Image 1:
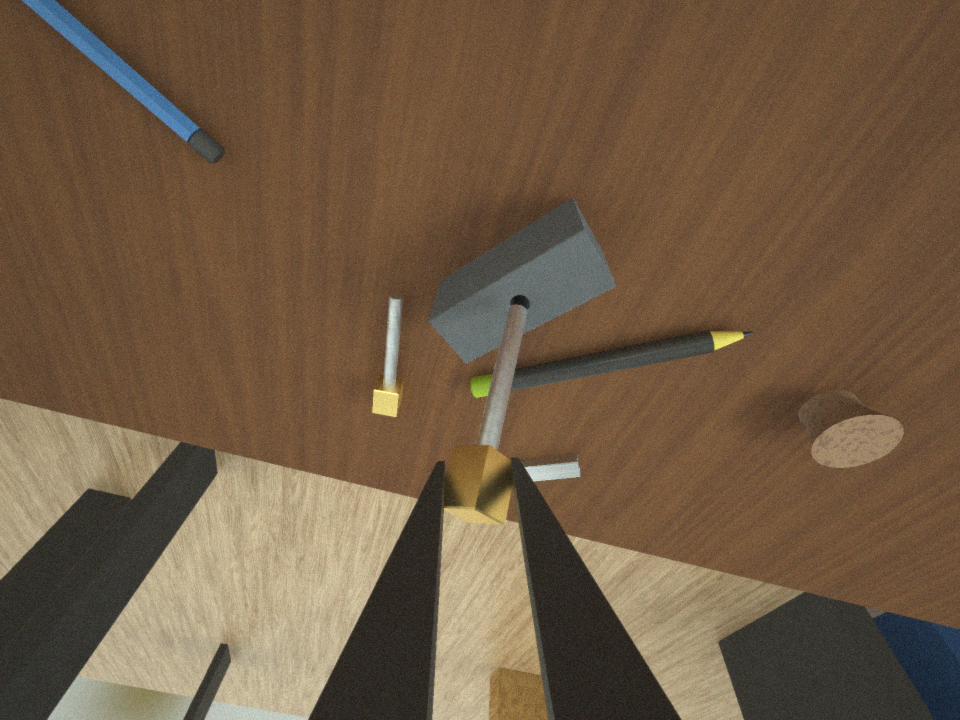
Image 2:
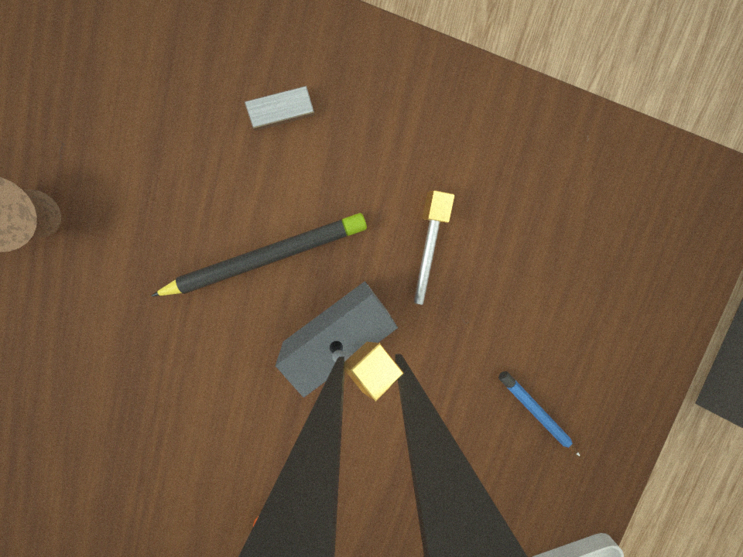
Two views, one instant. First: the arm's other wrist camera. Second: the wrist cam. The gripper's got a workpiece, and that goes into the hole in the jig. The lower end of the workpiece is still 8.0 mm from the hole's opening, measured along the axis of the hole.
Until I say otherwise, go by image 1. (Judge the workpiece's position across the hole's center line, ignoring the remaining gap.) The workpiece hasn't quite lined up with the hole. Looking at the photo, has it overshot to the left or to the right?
It has overshot to the left.
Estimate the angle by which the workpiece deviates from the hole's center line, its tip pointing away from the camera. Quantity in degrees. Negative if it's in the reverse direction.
-19.5
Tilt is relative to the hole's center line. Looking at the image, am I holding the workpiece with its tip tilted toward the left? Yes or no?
No
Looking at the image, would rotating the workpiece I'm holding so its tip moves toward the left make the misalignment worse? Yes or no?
No
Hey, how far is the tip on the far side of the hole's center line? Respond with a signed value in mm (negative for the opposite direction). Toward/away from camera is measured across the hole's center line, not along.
-2
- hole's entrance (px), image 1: (519, 304)
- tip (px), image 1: (518, 309)
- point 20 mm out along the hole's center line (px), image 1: (519, 331)
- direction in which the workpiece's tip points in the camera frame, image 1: [0.23, -0.81, 0.53]
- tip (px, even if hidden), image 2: (338, 356)
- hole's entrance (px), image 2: (336, 347)
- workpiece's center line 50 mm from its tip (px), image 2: (358, 364)
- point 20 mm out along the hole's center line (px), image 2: (337, 362)
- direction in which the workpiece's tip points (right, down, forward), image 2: [-0.27, 0.17, 0.95]
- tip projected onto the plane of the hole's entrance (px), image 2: (337, 350)
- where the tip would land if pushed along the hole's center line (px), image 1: (518, 299)
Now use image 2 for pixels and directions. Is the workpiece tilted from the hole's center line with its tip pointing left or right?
left
